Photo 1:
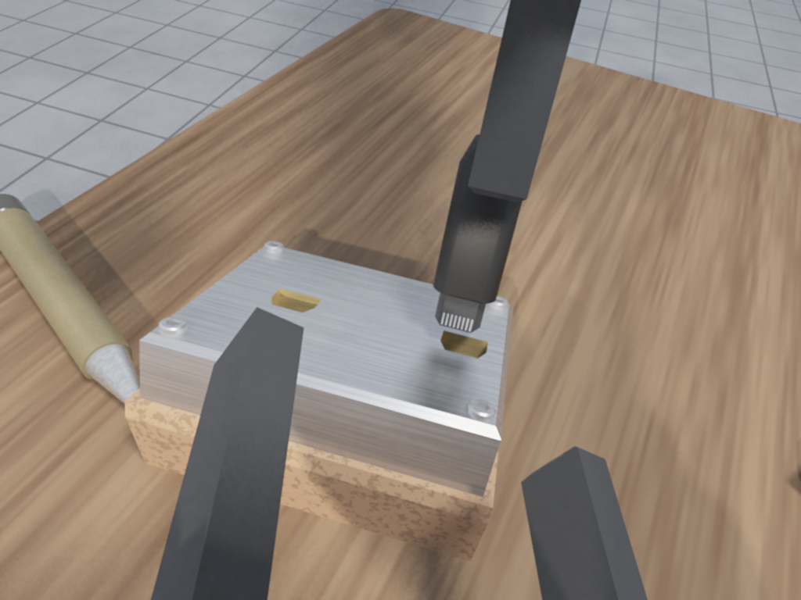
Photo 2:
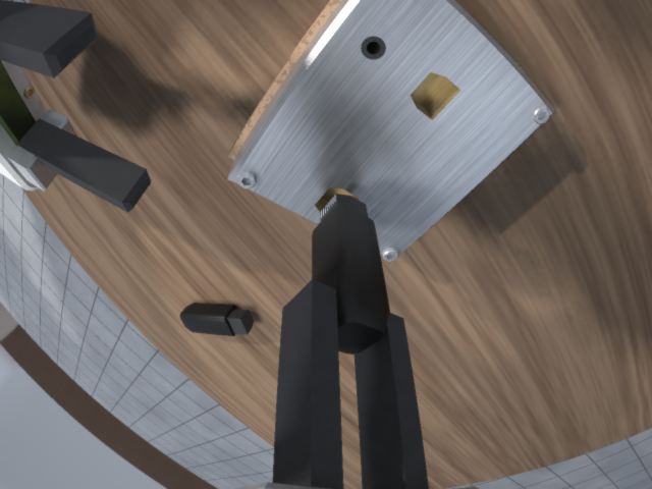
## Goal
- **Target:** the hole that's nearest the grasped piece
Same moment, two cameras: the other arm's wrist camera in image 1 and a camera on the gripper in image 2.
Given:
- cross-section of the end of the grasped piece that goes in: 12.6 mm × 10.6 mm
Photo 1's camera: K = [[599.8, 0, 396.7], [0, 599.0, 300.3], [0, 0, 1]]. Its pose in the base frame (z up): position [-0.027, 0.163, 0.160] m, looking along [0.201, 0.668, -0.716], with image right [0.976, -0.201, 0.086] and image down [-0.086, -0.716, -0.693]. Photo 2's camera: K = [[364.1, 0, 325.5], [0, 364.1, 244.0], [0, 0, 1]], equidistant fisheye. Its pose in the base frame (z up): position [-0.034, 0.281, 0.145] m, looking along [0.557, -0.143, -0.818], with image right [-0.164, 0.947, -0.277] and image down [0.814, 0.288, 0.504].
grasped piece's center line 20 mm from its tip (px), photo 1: (473, 253)
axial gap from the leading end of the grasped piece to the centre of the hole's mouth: 7 mm
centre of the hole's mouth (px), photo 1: (463, 344)

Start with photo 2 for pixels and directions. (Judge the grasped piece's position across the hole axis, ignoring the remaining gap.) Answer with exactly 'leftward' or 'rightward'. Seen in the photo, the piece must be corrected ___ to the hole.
leftward

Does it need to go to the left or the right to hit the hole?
left
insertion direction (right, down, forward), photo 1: [-0.17, 0.89, 0.43]

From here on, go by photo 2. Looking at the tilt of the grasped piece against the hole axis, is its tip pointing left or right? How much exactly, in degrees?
1 deg left
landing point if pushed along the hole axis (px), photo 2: (340, 197)
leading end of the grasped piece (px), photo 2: (341, 209)
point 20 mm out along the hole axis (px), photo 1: (480, 279)
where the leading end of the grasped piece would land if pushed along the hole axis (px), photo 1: (452, 342)
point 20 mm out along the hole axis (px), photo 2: (337, 243)

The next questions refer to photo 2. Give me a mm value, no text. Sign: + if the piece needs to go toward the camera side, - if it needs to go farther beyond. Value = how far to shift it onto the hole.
-3

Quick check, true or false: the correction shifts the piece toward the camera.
False
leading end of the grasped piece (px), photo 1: (457, 321)
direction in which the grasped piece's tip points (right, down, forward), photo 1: [-0.17, 0.89, 0.42]
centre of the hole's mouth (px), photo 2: (335, 203)

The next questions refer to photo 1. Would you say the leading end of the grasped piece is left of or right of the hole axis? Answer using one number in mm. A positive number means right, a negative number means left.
-3
